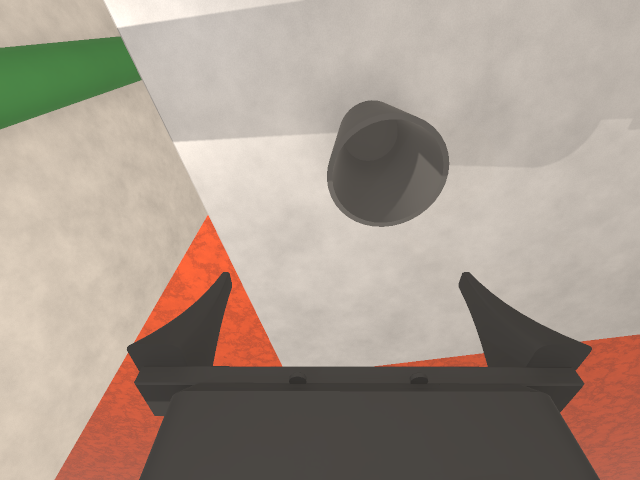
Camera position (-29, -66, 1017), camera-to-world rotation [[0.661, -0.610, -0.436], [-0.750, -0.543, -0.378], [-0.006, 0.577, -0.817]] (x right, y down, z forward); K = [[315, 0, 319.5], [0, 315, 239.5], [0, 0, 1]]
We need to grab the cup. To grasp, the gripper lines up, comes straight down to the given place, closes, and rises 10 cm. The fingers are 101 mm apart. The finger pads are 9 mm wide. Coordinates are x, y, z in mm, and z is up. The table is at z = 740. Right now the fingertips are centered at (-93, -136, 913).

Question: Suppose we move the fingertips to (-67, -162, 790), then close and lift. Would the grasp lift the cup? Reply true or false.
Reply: true

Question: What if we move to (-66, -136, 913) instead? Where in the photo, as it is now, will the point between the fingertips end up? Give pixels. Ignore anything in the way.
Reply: (390, 242)

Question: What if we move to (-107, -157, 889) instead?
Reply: (351, 282)
